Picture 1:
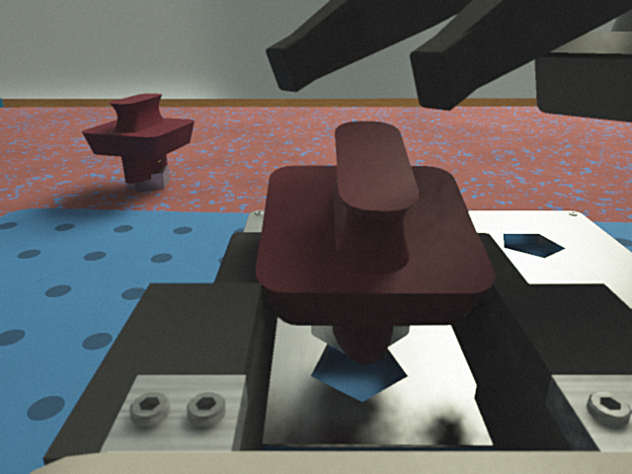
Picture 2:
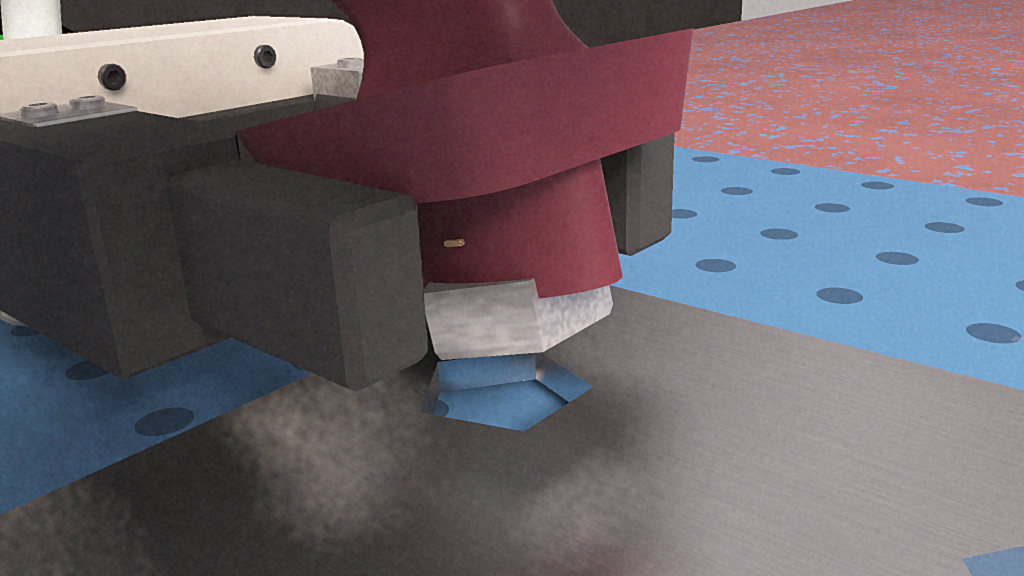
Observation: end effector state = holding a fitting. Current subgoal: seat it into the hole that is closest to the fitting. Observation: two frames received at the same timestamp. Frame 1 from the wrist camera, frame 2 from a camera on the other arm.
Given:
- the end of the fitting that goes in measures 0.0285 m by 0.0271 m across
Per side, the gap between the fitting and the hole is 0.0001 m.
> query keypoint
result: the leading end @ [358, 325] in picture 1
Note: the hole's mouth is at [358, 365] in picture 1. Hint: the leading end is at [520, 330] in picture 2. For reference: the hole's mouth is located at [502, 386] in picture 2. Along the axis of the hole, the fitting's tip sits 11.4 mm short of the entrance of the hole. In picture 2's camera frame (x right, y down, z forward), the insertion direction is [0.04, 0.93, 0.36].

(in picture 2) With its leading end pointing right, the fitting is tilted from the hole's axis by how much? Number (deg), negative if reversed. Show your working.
Leading end at [520, 330]
30 mm back along its center line: [478, 142]
If it were straight, that would be at [514, 141]
The difference has a component of 35.7 px left
At about 6.77 px/mm, that's 35.7 / 6.77 = 5.3 mm
Its upper end leans asin(5.3 / 30) = 10° that way, so its leading end points right
Answer: 10
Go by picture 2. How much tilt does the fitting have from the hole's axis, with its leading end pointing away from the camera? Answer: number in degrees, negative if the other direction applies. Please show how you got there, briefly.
If it were straight, the fitting would be seen about 66° from end-on
It's seen about 75° from end-on
Its upper end leans 75 - 66 = 9° away from the camera, so its leading end points toward the camera
Answer: -9
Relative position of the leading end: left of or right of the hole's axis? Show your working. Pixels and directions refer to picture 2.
Leading end at [520, 330], hole at [502, 386]
Gap along the axis ≈ 11.4 mm
Pushed straight in, it lands at [523, 394]
Its miss has a component of 20.8 px right
Scale that way ≈ 6.09 px/mm
Offset = 20.8 / 6.09 = 3.4 mm
Answer: Right
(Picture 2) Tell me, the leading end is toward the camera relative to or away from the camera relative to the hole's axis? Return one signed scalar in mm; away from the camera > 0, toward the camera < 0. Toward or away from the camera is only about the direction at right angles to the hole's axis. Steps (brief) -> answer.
Picture 2: leading end at [520, 330], hole at [502, 386]
Picture 1: leading end at [358, 325], hole at [358, 365]
Let g be the gap along the axis, d the offset away from picture 2's camera, and s the offset to the right in picture 2
s ≈ 3.4 mm
In picture 2 it looks 8.6 mm out along the axis: 0.88 g + 0.47 d - 0.01 s = 8.6
In picture 1 it looks 11.8 mm out along the axis: 0.78 g - 0.46 d + 0.42 s = 11.8
Solving: g = 11.5 mm, d = -3.1 mm
Answer: -3.1
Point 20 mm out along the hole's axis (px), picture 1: [360, 309]
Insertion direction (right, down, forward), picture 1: [0.00, 0.92, 0.40]
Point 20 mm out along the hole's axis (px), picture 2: [496, 273]
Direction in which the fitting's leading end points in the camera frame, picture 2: [0.21, 0.95, 0.22]
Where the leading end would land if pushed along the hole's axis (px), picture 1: [357, 356]
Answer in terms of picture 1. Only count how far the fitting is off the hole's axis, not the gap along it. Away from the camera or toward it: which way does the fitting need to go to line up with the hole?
toward
